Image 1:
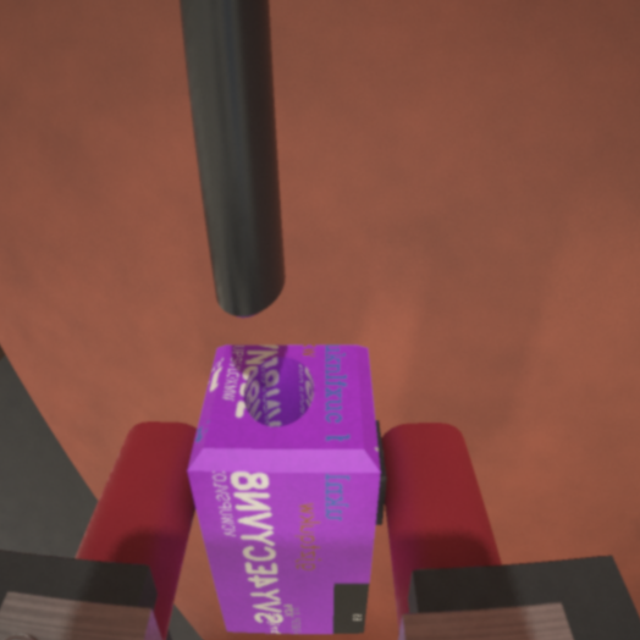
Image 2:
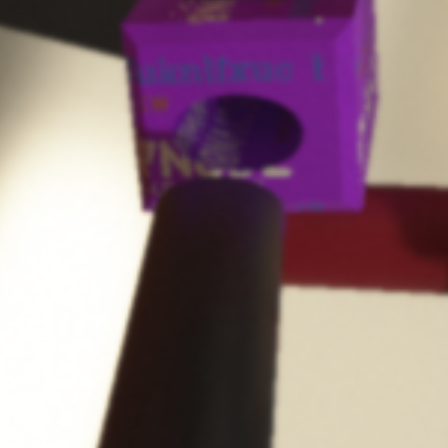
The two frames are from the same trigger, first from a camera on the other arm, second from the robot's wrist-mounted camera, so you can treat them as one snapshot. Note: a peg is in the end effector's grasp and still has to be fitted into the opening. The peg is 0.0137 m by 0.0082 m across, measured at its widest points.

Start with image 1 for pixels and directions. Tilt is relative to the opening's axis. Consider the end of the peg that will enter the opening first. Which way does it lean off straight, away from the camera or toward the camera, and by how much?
Away from the camera, 5°
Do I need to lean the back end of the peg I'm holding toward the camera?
No.
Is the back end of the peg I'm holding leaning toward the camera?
Yes.
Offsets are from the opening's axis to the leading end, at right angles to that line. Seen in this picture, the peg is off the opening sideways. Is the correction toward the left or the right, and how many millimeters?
Toward the right, 2.6 mm
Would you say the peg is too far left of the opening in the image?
Yes
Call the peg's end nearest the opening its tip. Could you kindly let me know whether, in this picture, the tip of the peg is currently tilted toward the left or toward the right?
The tip is tilted toward the right.
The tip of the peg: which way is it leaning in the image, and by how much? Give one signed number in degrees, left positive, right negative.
-2°
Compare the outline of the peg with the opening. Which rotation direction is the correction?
Counterclockwise
